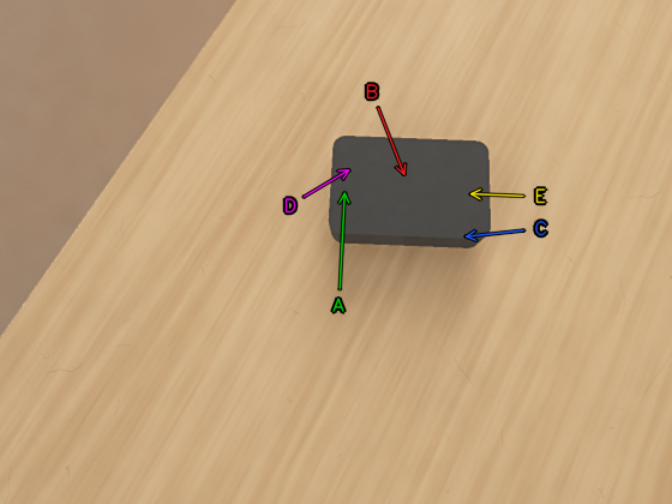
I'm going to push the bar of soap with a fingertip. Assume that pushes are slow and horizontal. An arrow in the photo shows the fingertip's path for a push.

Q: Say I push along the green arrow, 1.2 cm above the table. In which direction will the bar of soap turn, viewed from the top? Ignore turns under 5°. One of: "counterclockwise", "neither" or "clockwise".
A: clockwise

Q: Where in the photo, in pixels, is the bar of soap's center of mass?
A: (408, 192)

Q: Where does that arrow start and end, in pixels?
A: From (339, 288) to (344, 193)
